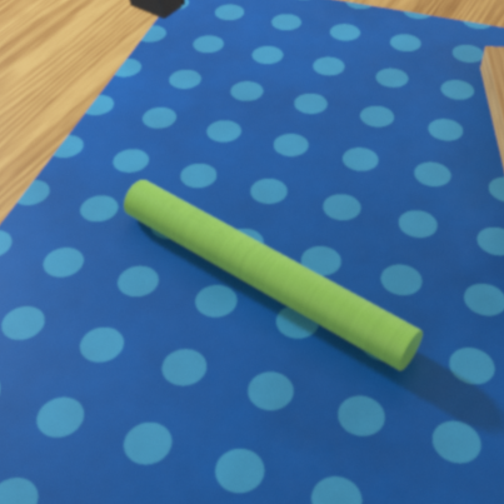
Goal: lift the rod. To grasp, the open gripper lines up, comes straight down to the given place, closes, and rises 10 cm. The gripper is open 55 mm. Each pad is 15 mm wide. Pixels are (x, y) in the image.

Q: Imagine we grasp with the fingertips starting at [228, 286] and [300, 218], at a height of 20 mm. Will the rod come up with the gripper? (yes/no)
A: no
